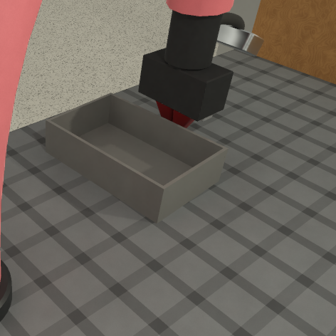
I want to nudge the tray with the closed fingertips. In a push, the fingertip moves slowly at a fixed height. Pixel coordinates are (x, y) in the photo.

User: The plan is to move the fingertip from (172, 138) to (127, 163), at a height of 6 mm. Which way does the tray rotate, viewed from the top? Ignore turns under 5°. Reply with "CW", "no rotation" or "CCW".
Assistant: no rotation
